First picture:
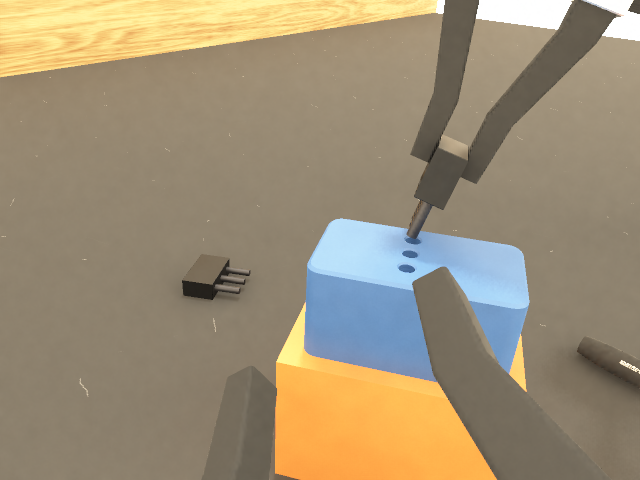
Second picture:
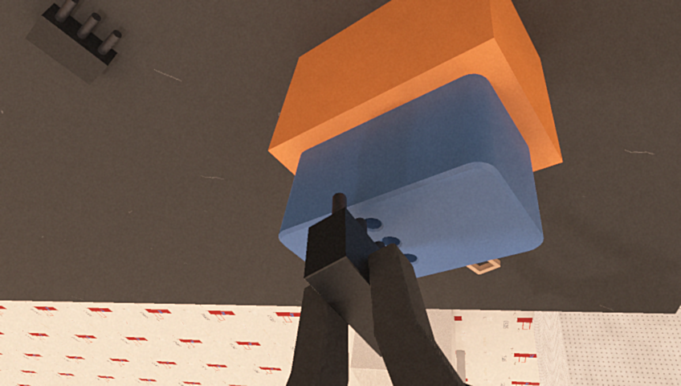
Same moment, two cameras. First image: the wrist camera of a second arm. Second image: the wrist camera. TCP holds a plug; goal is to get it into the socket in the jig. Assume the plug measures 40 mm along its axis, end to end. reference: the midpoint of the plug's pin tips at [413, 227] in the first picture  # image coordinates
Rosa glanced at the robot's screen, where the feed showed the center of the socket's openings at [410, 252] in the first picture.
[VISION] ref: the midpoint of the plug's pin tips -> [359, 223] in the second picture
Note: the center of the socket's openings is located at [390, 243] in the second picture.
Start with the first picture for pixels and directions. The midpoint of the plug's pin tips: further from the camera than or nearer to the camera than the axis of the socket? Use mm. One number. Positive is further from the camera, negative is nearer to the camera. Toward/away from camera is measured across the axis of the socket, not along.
17.8
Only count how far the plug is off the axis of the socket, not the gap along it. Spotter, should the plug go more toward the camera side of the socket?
Yes
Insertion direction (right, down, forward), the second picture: [0.14, -0.76, 0.64]
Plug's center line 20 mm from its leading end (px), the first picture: [433, 187]
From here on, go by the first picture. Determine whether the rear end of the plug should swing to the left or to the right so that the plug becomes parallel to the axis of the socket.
Left
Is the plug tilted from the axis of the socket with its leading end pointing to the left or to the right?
Left
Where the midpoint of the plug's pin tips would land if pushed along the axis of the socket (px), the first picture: [413, 233]
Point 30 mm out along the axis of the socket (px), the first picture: [419, 187]
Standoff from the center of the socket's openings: 2.9 mm
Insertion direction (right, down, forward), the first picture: [-0.05, 0.87, 0.49]
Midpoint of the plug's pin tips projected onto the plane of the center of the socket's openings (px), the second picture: [360, 216]
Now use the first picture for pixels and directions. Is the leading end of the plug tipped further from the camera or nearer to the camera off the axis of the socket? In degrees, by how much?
9 degrees nearer
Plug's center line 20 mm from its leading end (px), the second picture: [361, 262]
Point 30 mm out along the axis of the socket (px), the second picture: [384, 320]
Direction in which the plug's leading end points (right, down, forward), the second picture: [0.00, -0.54, 0.84]
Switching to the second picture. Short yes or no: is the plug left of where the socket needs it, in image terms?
Yes
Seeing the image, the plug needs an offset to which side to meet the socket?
The right
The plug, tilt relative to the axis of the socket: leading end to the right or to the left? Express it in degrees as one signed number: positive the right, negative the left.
-8
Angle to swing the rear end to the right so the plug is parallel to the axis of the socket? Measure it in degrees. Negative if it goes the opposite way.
-8
